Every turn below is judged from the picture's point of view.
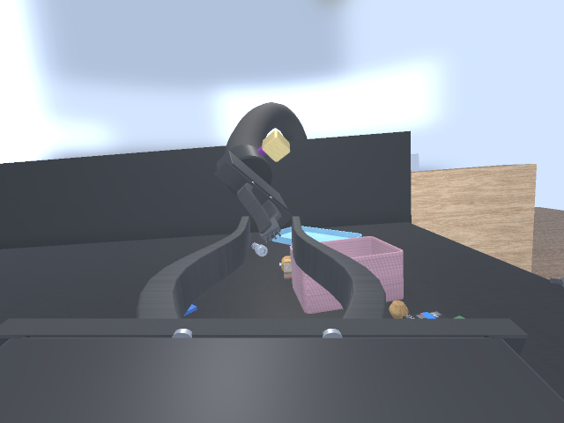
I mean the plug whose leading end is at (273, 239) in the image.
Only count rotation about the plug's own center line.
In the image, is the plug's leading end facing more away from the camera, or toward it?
Toward
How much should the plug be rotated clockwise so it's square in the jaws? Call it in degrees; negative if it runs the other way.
-16
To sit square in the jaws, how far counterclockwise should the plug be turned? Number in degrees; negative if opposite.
16
